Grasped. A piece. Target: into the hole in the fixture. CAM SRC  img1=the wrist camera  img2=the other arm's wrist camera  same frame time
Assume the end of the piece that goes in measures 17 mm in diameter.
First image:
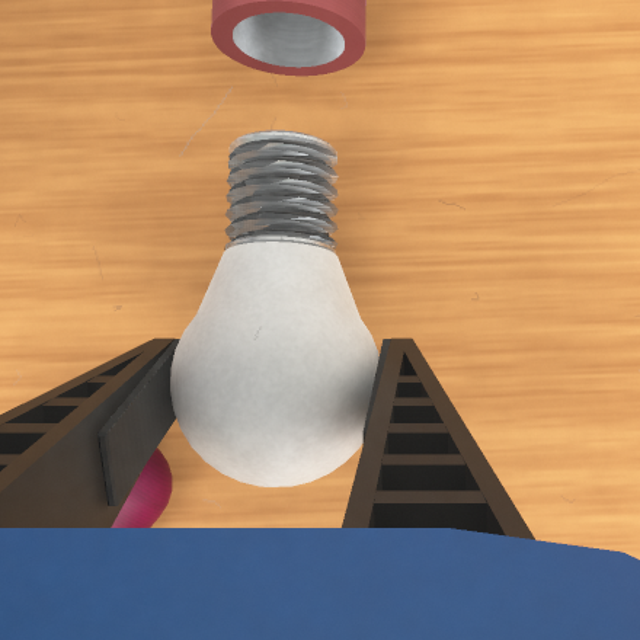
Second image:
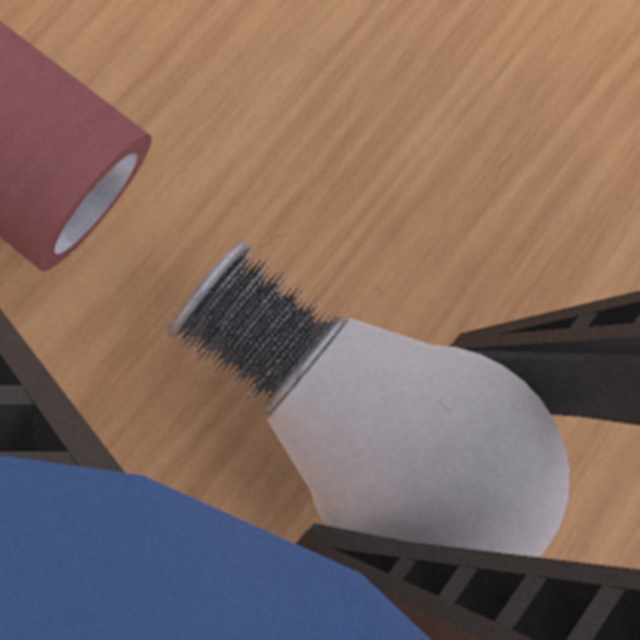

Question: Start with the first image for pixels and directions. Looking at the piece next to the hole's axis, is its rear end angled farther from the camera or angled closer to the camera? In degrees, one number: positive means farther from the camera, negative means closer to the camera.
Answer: 1

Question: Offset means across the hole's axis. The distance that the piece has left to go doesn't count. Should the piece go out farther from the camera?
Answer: Yes

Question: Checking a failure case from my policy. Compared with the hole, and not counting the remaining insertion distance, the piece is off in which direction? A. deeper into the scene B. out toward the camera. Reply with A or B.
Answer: B

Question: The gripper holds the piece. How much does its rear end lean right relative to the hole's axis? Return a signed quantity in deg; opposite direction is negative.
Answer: 1
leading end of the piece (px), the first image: (283, 149)
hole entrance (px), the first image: (289, 41)
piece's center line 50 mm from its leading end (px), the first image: (276, 477)
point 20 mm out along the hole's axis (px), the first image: (285, 161)
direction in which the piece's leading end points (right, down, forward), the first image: [-0.01, -0.99, 0.16]
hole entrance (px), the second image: (96, 203)
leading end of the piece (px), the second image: (203, 286)
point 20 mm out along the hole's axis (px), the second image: (212, 296)
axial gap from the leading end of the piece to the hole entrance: 18 mm
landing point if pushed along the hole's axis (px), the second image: (96, 201)
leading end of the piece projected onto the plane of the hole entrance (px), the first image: (287, 38)
